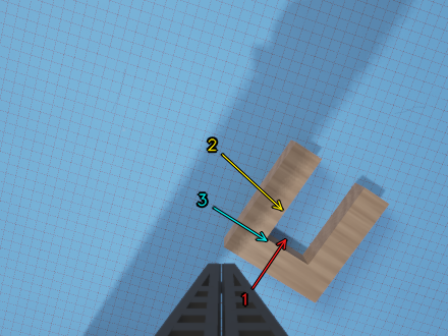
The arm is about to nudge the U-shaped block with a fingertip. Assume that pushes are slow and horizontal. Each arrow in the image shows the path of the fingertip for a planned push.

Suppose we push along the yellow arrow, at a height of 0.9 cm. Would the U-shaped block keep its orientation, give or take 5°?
Yes.
